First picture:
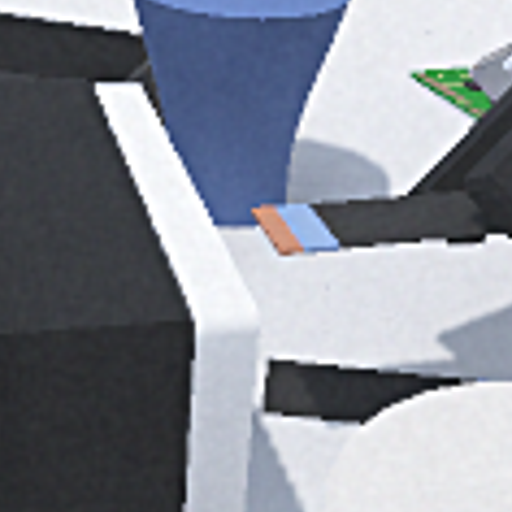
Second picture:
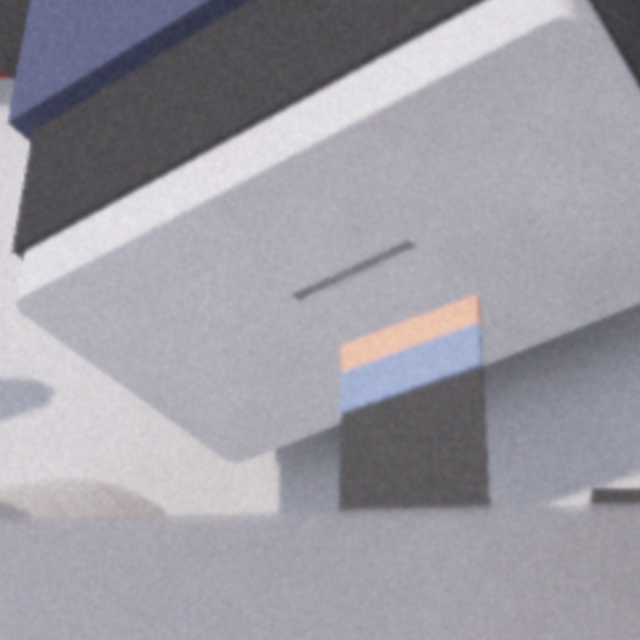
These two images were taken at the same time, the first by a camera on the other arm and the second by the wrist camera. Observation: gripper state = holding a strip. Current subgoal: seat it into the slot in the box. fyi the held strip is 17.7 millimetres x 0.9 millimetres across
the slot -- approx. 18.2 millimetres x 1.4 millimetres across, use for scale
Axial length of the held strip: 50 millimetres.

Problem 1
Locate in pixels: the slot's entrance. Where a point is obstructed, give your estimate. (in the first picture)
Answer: (181, 293)
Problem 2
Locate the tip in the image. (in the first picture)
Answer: (265, 231)
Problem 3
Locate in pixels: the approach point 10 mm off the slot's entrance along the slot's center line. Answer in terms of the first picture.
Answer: (243, 288)
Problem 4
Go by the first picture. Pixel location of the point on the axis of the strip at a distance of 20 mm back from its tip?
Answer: (379, 220)
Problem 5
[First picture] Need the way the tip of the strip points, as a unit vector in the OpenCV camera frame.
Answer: [-0.97, 0.08, -0.22]
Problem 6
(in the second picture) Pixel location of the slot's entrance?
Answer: (352, 272)
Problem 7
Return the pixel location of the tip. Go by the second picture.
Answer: (409, 322)
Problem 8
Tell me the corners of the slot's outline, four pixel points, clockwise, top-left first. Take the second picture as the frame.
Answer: (291, 296), (409, 241), (415, 248), (298, 302)
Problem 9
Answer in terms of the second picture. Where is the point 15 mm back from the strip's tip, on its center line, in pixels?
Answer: (410, 427)
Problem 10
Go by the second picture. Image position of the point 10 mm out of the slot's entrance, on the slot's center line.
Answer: (353, 333)
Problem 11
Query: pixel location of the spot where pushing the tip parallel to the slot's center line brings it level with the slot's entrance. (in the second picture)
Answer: (405, 219)
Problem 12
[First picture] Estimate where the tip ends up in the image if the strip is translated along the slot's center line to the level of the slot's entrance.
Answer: (168, 237)
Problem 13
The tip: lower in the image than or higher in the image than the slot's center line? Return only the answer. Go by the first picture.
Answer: higher
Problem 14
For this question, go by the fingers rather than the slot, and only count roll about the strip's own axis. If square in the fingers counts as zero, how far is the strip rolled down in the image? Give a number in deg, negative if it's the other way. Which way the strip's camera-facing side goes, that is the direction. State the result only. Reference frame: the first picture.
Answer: 27
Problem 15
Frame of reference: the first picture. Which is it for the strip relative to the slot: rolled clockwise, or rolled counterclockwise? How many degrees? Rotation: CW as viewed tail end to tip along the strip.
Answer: 3 deg clockwise
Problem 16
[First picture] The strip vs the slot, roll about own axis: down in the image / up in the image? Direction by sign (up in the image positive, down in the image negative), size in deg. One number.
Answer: 3
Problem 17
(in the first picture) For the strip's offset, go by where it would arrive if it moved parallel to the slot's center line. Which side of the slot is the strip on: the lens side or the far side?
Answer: the far side
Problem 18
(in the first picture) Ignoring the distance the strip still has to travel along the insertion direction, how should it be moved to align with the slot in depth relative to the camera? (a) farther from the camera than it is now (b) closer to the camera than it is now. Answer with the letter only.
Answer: b
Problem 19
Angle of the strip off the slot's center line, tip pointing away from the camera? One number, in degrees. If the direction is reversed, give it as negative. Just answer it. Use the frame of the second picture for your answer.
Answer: 2
